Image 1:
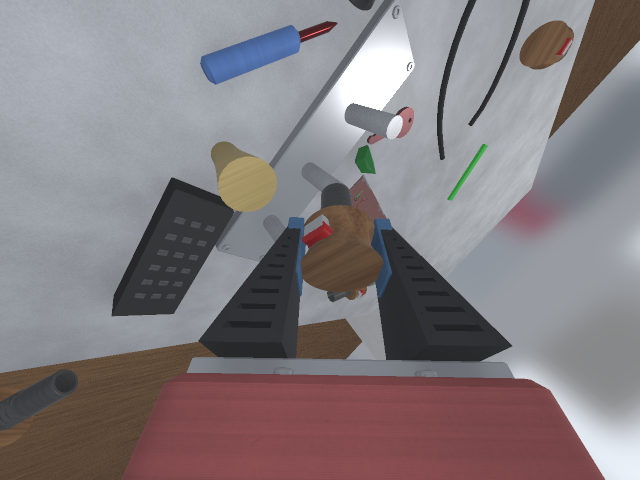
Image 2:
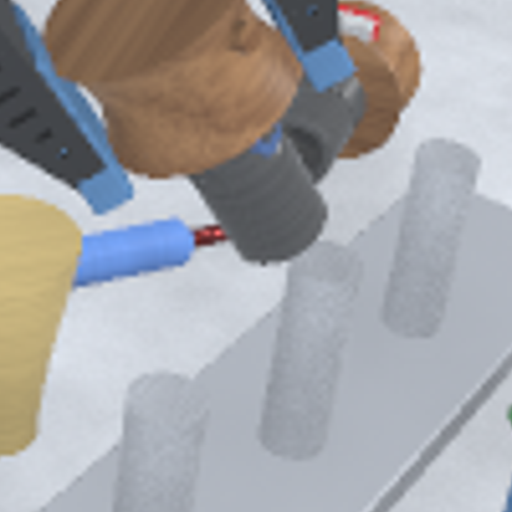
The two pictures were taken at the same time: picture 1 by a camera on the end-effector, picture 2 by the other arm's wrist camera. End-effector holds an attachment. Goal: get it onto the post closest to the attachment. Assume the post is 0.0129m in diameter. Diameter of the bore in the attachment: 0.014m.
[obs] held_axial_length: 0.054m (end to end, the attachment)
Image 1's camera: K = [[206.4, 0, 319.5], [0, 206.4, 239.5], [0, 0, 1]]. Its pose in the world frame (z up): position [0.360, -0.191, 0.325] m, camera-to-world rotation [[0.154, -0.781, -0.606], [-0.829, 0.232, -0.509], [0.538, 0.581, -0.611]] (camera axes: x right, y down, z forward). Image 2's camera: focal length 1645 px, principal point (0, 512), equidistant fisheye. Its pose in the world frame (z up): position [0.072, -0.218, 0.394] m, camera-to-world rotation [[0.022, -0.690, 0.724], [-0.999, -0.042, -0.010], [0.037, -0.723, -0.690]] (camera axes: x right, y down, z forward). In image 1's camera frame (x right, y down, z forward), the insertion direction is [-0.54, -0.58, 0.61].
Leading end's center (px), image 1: (335, 196)
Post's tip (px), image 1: (341, 194)
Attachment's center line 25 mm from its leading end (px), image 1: (337, 224)
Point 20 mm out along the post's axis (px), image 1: (361, 210)
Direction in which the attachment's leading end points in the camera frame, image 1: [0.01, -0.72, 0.69]
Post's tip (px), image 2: (326, 261)
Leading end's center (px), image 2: (280, 226)
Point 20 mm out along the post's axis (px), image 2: (345, 163)
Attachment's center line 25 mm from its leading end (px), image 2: (220, 128)
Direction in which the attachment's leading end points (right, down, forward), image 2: [0.50, 0.52, 0.69]
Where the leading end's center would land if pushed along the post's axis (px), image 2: (276, 249)
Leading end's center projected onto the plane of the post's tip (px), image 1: (331, 192)
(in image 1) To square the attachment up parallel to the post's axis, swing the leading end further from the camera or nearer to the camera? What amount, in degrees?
23.3° nearer
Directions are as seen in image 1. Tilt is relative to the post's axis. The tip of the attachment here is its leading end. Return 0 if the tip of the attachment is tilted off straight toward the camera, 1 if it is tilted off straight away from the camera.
1
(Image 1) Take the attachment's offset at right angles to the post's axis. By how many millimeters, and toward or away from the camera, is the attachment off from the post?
8.6 mm toward the camera.
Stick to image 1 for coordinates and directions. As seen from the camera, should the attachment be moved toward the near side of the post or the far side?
far
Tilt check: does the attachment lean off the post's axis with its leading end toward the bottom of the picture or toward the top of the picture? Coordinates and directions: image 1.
Up
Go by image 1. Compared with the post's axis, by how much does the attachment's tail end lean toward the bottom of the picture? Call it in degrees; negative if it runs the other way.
24.7
